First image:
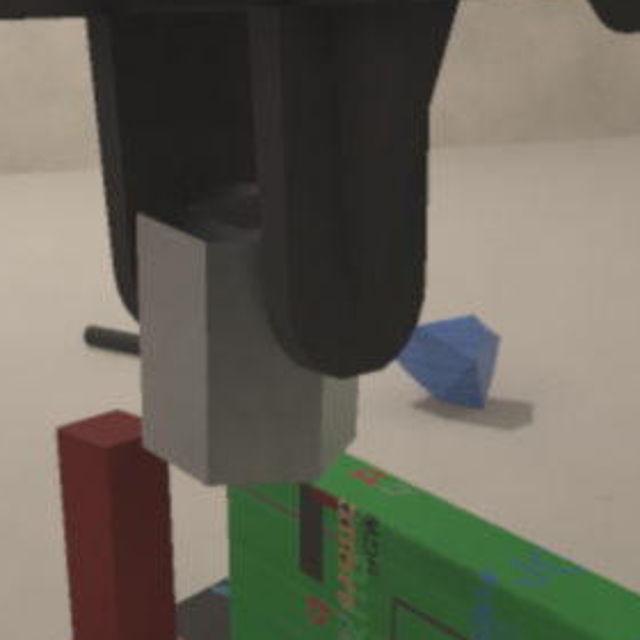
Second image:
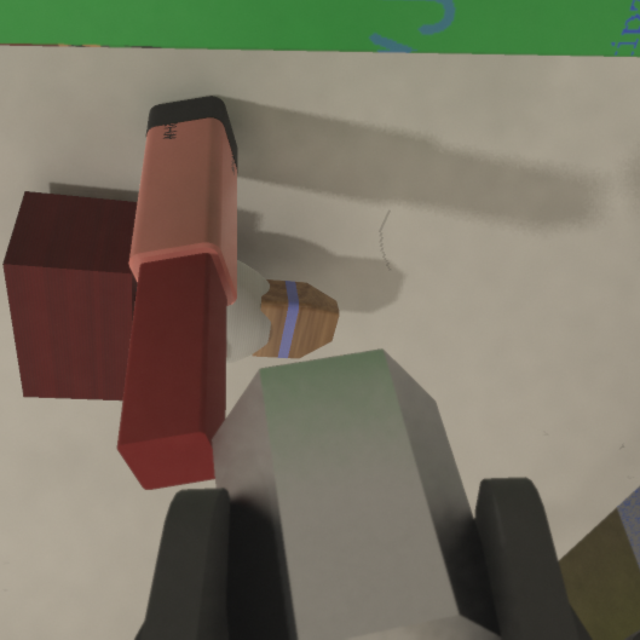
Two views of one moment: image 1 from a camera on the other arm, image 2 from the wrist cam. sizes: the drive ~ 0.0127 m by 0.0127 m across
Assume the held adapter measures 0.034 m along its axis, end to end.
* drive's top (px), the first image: [111, 427]
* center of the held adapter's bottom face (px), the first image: [250, 443]
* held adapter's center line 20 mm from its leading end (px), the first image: [252, 313]
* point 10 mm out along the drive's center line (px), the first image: [107, 364]
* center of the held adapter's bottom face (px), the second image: [325, 417]
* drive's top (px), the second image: [172, 462]
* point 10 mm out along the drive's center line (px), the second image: [168, 524]
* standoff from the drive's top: 1.5 mm
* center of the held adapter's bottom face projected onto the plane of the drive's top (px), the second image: [324, 409]
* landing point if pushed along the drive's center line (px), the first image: [250, 453]
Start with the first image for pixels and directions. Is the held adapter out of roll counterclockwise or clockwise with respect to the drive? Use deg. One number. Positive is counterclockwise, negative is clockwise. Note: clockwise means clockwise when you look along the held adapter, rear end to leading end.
-7
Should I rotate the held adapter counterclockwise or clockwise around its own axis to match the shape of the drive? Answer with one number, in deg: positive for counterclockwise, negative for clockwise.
7
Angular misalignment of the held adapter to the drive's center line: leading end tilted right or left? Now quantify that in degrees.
2° left
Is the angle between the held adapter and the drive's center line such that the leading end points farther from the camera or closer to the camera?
farther
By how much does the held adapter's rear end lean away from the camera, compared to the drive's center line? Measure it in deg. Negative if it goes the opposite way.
-5
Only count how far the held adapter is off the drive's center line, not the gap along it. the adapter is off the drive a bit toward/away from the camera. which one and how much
toward, 13.6 mm
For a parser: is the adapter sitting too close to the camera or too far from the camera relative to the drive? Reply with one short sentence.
It is too close to the camera.
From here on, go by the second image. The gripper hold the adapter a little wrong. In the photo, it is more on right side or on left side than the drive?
Right side
